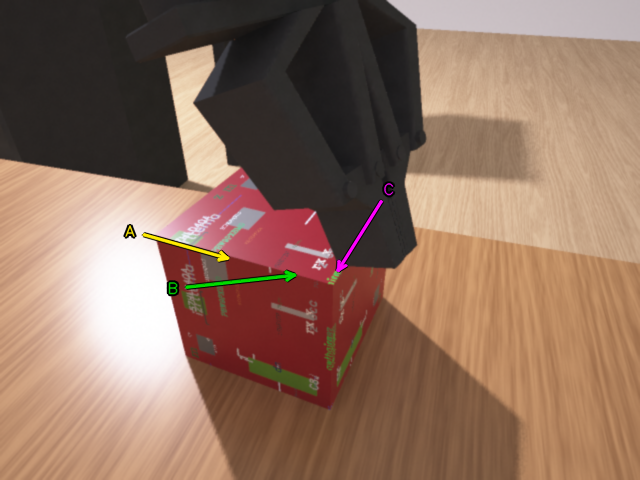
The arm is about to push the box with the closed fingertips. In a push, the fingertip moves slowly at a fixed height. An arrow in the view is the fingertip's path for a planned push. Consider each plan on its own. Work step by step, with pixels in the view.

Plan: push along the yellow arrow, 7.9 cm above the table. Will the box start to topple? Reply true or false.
Center of mass: (288, 271)
Path: (144, 234) to (227, 258)
The push is 7.9 cm up, and the edge of the base is 5.8 cm past the center of mass.
Tipping takes table friction over about 0.7, and most tables have less.
Answer: false

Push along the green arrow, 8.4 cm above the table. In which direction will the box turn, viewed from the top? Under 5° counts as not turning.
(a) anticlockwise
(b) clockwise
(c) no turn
Center of mass: (288, 271)
Path: (186, 287) to (294, 275)
Looking along the push, its line passes 4.8 cm right of the center of mass.
Pushing on the right turns it counterclockwise.
Answer: a
